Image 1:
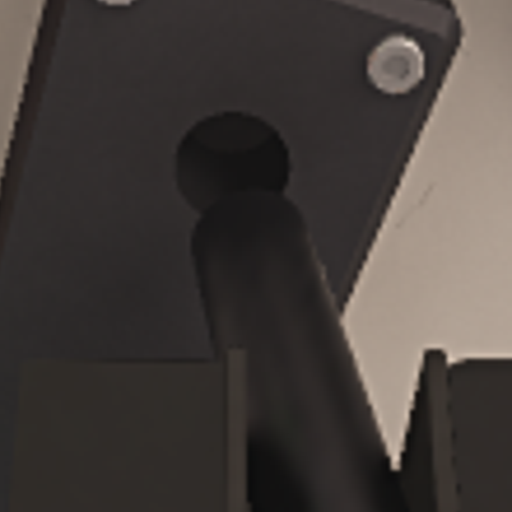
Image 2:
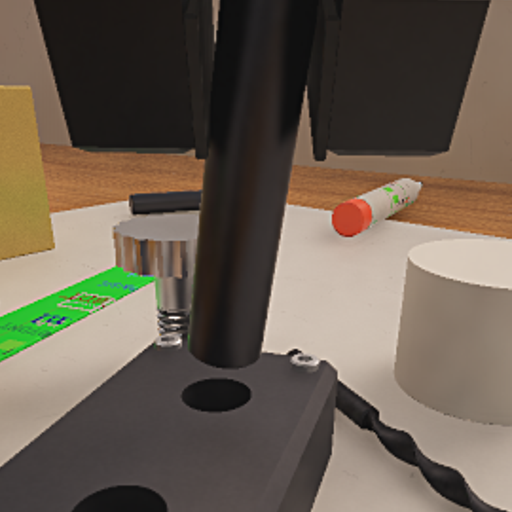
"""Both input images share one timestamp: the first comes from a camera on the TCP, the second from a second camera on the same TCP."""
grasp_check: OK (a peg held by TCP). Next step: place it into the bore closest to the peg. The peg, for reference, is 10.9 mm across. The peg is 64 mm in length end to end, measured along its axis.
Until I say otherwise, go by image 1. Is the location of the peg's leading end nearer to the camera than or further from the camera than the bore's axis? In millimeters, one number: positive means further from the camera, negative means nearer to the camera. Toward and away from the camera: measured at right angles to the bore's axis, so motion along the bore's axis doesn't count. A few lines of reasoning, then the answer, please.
Image 1: tip at (248, 240), bore at (231, 168)
Image 2: tip at (224, 351), bore at (216, 394)
Let g be the gap along the axis, d the offset away from image 1's camera, and s the offset to the right in image 1
s ≈ 1.5 mm
In image 1 it looks 6.5 mm out along the axis: 0.4 g + 0.92 d - 0.01 s = 6.5
In image 2 it looks 6.3 mm out along the axis: 0.87 g - 0.49 d - 0.03 s = 6.3
Solving: g = 9.1 mm, d = 3.1 mm
Answer: 3.1
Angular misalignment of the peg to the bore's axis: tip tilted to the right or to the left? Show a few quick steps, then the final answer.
Tip at (248, 240)
30 mm back along its center line: (306, 439)
If it were straight, that would be at (253, 421)
The difference has a component of 53.5 px to the right
At about 13.24 px/mm, that's 53.5 / 13.24 = 4.0 mm
Its back end leans asin(4.0 / 30) = 8° that way, so its tip points to the left
Answer: Left
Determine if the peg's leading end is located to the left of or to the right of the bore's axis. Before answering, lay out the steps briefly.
Tip at (248, 240), bore at (231, 168)
Gap along the axis ≈ 9.0 mm
Pushed straight in, it lands at (247, 198)
Its miss has a component of 15.2 px to the right
Scale that way ≈ 10.35 px/mm
Offset = 15.2 / 10.35 = 1.5 mm
Answer: Right
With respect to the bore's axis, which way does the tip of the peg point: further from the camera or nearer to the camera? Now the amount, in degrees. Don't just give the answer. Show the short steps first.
Tip at (248, 240)
30 mm back along its center line: (306, 439)
If it were straight, that would be at (253, 421)
The difference has a component of 21.5 px further from the camera
At about 10.95 px/mm, that's 21.5 / 10.95 = 2.0 mm
Its back end leans asin(2.0 / 30) = 4° that way, so its tip points nearer to the camera
Answer: Nearer, 4°
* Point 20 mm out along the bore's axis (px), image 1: (232, 265)
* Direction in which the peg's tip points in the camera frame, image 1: [-0.11, -0.65, 0.75]
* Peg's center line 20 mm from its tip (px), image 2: (241, 218)
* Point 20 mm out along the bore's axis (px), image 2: (213, 272)
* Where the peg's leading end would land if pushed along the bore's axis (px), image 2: (225, 404)
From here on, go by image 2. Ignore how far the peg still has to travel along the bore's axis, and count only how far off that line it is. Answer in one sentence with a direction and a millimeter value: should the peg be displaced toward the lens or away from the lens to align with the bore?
It should be displaced 3.2 mm away from the lens.
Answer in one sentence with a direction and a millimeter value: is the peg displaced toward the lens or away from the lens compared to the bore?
It is displaced 3.2 mm toward the lens.
